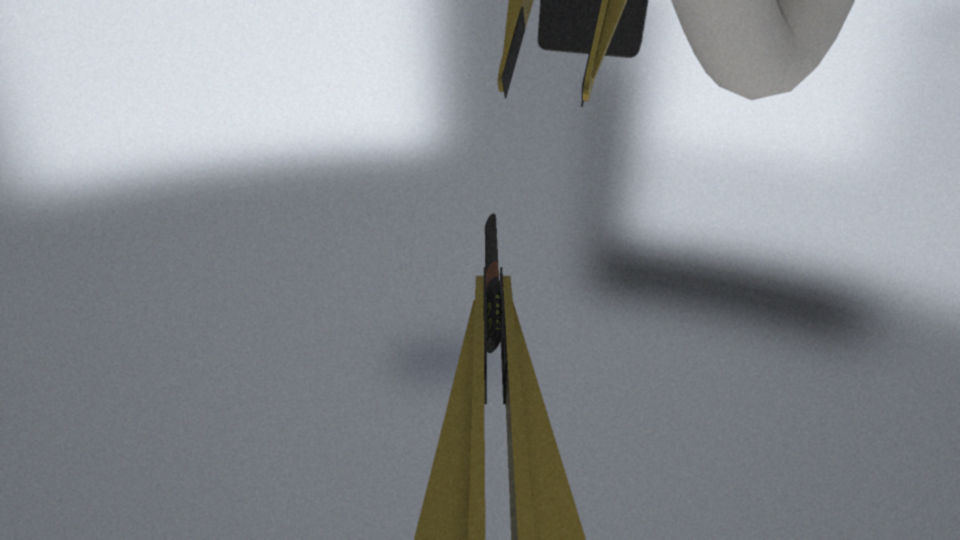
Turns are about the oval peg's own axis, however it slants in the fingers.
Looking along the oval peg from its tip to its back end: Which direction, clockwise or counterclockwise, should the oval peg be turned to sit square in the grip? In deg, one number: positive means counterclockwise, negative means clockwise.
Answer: -17.5
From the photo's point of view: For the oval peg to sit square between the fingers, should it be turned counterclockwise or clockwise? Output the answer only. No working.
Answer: counterclockwise
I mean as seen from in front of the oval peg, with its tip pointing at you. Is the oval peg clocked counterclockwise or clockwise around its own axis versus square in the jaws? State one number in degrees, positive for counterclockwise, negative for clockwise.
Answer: 17.5
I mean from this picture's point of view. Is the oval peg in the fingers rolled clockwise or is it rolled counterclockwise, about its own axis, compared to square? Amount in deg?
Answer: 17.5° clockwise
